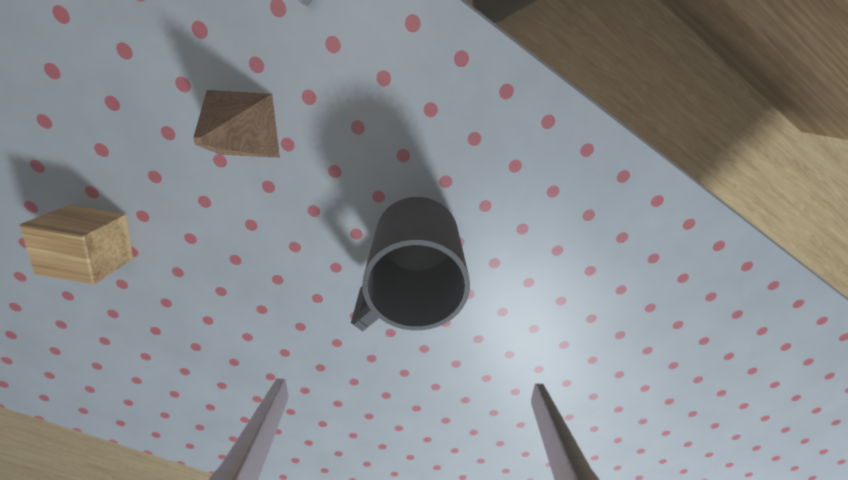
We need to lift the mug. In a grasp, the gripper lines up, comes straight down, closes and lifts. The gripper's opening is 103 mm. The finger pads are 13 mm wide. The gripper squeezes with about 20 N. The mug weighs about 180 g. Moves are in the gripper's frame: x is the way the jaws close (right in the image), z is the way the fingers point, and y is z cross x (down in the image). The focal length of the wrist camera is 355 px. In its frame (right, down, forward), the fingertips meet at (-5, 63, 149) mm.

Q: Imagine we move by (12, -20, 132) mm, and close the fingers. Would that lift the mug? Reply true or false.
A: false
